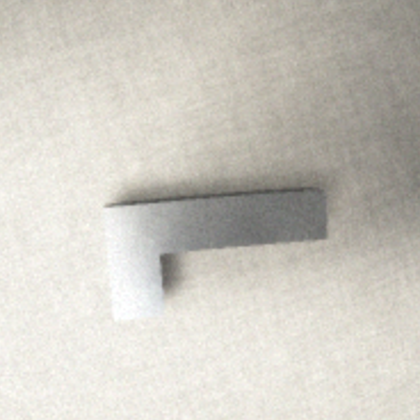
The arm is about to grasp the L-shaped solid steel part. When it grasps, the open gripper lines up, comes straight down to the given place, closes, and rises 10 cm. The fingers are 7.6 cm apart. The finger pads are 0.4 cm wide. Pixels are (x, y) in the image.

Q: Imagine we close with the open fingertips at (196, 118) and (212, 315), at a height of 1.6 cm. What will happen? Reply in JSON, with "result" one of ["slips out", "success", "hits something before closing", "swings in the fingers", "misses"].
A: {"result": "success"}
